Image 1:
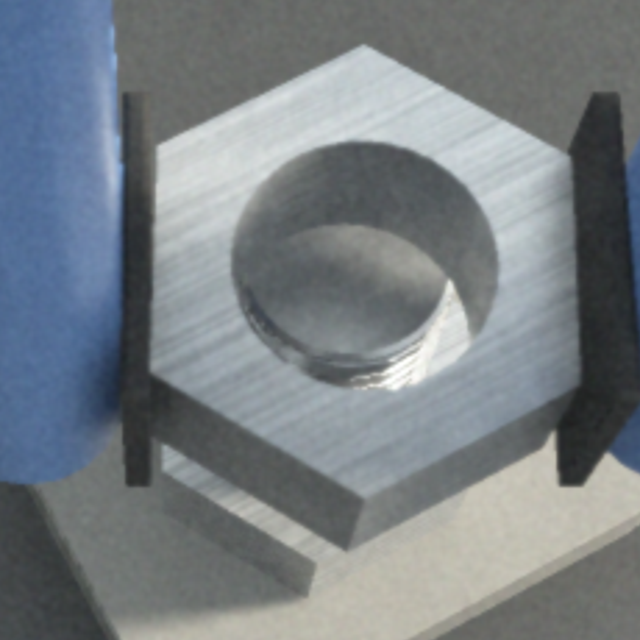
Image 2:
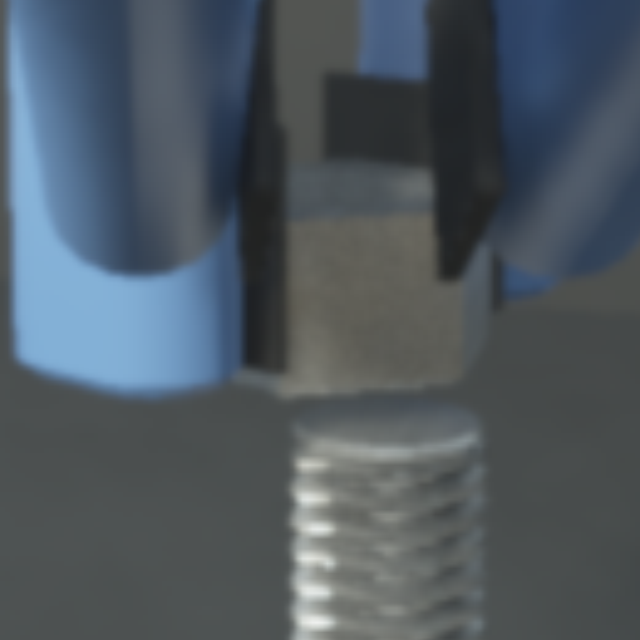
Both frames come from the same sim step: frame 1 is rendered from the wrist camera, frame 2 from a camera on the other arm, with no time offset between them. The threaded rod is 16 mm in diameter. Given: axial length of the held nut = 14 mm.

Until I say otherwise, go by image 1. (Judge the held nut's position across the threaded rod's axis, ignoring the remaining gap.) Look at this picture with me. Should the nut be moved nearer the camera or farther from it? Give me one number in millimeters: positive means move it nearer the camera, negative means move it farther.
-8 mm
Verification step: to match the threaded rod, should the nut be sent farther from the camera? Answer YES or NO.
YES
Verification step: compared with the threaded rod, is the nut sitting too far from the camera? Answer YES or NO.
NO
